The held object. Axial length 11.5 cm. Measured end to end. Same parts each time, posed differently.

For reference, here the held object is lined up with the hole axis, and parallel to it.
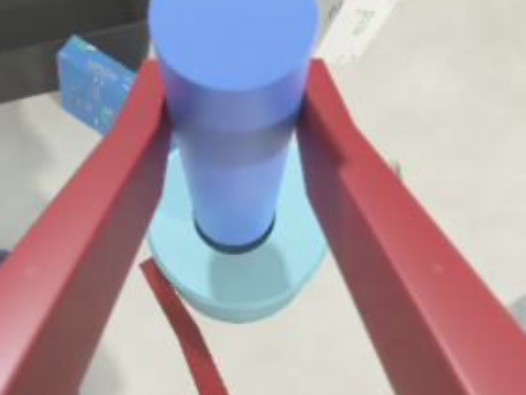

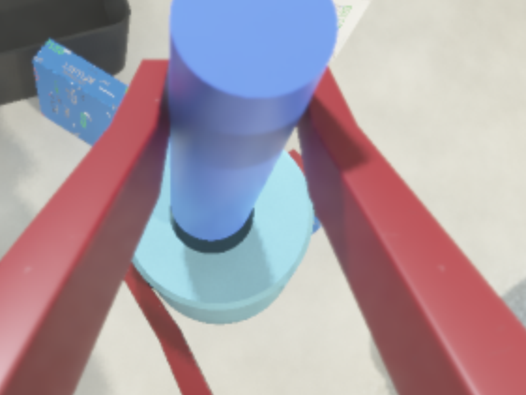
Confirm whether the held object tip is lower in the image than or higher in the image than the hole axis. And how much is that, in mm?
2 mm higher
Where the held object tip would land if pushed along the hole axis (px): (211, 206)
